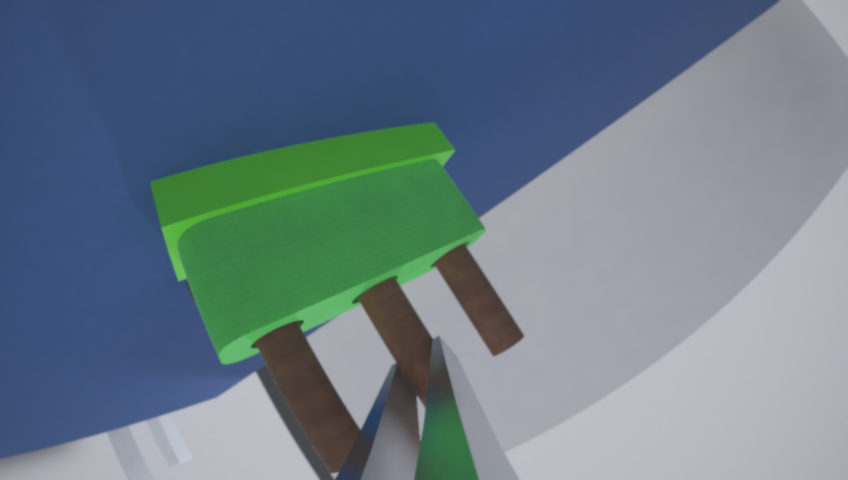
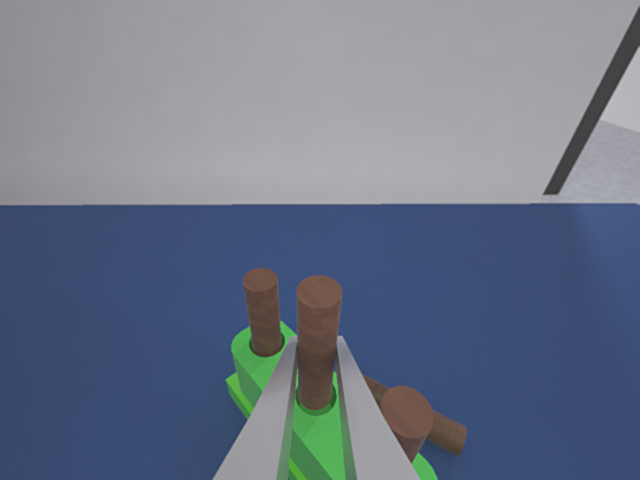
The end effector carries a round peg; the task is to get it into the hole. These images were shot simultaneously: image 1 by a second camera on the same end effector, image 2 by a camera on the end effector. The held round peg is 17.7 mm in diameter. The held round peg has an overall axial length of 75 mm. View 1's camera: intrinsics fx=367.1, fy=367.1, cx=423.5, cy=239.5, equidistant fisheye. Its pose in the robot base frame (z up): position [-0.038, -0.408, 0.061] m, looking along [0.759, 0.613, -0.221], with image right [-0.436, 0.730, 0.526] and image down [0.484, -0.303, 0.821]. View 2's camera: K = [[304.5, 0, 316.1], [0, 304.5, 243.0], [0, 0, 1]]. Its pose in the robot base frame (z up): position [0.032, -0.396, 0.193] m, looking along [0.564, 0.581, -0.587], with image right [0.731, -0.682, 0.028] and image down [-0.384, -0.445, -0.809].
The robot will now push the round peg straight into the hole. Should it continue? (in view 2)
Yes. It's lined up and straight, so push it straight in.
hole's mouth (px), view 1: (375,290)
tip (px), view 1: (377,289)
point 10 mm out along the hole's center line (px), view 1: (387,311)
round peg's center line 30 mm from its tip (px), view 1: (415,352)
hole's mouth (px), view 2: (316,394)
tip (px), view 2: (314,393)
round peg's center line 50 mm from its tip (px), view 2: (317,332)
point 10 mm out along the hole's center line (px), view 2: (316,384)
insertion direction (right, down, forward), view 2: [-0.03, 0.81, 0.59]
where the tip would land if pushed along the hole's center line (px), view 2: (314,393)
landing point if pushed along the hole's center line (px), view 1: (377,289)
